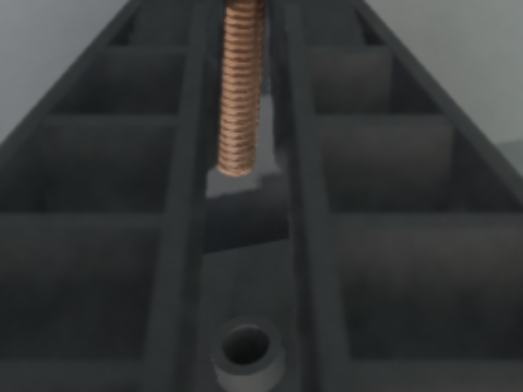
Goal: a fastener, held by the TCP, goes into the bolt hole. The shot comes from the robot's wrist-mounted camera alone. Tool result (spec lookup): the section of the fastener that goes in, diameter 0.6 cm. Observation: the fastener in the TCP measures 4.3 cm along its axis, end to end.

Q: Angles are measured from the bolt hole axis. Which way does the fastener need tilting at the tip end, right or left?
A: Right
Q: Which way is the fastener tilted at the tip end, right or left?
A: Left
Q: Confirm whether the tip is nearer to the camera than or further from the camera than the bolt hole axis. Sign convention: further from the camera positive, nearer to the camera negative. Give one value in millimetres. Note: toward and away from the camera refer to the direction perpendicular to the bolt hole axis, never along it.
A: 18.5
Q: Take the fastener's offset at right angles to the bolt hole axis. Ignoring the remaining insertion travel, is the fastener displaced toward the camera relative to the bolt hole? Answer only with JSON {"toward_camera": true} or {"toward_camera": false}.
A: {"toward_camera": false}
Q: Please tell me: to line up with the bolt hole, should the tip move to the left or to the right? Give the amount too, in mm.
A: left, 3.9 mm
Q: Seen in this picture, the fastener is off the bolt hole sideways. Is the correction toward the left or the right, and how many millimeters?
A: Toward the left, 3.9 mm
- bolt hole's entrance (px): (245, 344)
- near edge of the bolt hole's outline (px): (249, 364)
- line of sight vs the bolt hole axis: 40 deg
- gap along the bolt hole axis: 14.7 mm
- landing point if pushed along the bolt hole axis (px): (250, 238)
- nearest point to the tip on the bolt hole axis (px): (227, 265)
